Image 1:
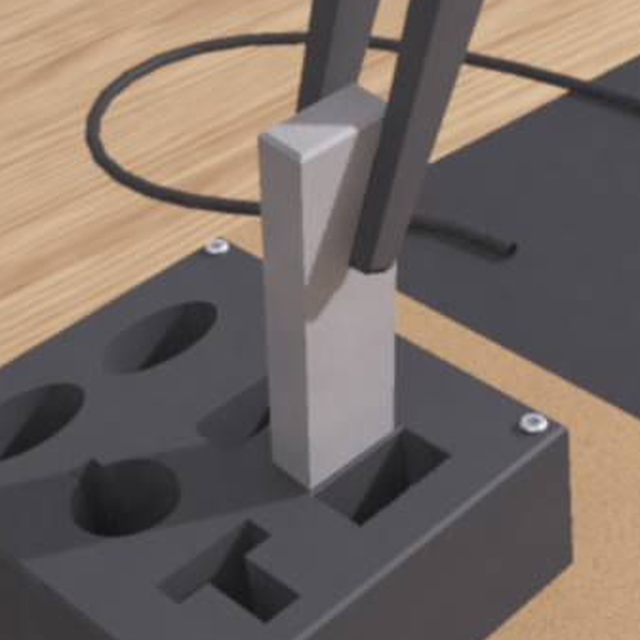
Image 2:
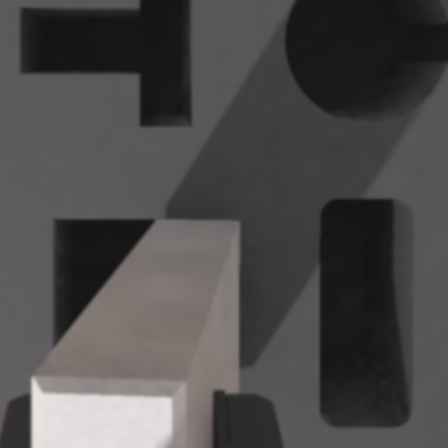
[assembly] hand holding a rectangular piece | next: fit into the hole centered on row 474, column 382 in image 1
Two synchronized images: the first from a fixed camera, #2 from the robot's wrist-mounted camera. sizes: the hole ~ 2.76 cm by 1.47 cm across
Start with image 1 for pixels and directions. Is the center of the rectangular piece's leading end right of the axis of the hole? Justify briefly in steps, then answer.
Tip at [333, 448], hole at [382, 474]
Gap along the axis ≈ 0.9 mm
Pushed straight in, it lands at [334, 451]
Its miss has a component of 44.7 px left
Scale that way ≈ 4.65 px/mm
Offset = 44.7 / 4.65 = 9.6 mm
Answer: No
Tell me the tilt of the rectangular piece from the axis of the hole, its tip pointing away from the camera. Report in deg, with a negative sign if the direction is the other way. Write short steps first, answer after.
If it were straight, the rectangular piece would be seen about 48° from end-on
It's seen about 43° from end-on
Its back end leans 48 - 43 = 5° toward the camera, so its tip points away from the camera
Answer: 5
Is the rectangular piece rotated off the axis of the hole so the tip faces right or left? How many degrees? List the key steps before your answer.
Tip at [333, 448]
50 mm back along its center line: [331, 276]
If it were straight, that would be at [307, 264]
The difference has a component of 22.0 px right
At about 5.02 px/mm, that's 22.0 / 5.02 = 4.4 mm
Its back end leans asin(4.4 / 50) = 5° that way, so its tip points left
Answer: Left, 5°
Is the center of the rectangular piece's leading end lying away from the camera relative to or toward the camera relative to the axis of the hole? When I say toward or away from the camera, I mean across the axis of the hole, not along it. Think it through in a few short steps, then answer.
Tip at [333, 448], hole at [382, 474]
Gap along the axis ≈ 0.9 mm
Pushed straight in, it lands at [334, 451]
Its miss has a component of 29.5 px away from the camera
Scale that way ≈ 3.12 px/mm
Offset = 29.5 / 3.12 = 9.5 mm
Answer: Away
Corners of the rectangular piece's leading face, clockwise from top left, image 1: [279, 464], [355, 411], [386, 433], [310, 488]
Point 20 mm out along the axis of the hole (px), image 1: [373, 404]
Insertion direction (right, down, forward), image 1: [0.05, 0.81, 0.59]
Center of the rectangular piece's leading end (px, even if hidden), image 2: [198, 304]
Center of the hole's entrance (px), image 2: [106, 313]
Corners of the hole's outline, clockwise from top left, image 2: [55, 218], [156, 218], [156, 407], [56, 407]
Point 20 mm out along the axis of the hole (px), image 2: [102, 344]
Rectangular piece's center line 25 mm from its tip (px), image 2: [183, 344]
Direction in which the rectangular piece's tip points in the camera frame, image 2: [0.12, -0.04, 0.99]
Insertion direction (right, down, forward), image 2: [0.00, -0.02, 1.00]
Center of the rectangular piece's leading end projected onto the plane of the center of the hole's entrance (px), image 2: [198, 302]
